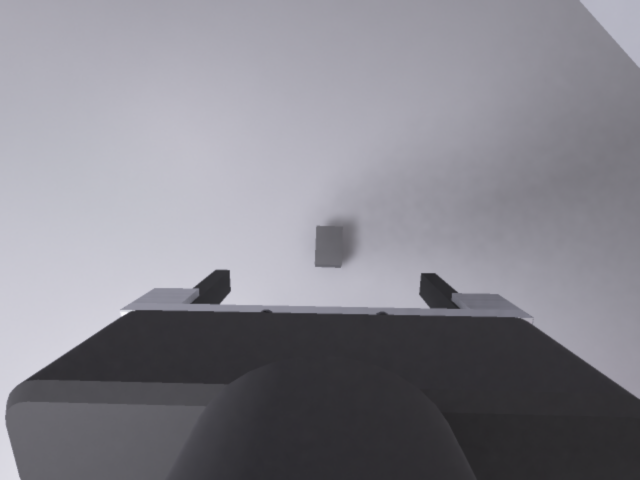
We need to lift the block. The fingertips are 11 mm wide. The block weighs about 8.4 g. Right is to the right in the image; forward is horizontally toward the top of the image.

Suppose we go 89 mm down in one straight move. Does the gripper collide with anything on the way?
Yes.
